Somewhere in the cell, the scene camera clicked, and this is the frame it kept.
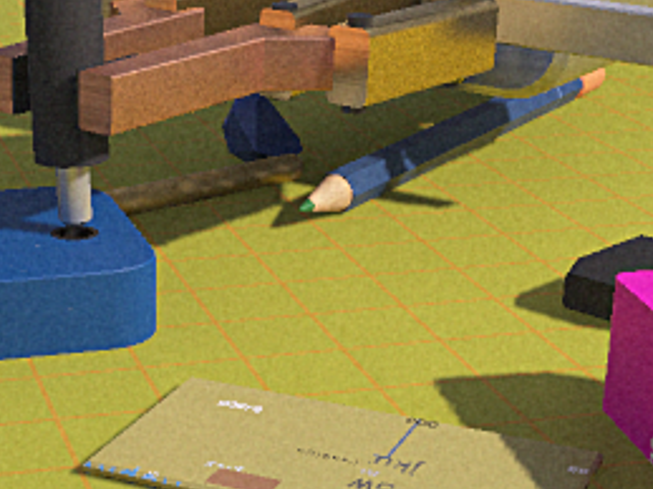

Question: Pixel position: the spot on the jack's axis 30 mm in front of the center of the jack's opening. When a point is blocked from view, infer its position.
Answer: [71, 52]
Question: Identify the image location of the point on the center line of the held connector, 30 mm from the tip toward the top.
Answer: [65, 42]
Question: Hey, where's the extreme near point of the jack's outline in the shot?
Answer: [74, 238]
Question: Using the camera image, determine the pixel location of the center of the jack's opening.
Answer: [74, 232]
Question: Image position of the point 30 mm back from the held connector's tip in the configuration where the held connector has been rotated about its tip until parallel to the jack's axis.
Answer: [71, 42]
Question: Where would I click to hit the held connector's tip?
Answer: [75, 222]
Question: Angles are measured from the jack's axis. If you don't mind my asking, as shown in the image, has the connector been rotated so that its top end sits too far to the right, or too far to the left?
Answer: Its top end sits 2° too far to the left.
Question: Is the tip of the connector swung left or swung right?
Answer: It's swung right.
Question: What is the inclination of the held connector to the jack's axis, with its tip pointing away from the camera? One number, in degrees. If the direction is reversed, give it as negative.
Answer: 0
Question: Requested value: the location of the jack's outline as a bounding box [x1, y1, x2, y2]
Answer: [56, 227, 93, 238]
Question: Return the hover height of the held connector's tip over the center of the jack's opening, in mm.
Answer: 1.7 mm
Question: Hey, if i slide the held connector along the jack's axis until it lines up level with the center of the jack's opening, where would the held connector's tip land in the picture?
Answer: [75, 232]
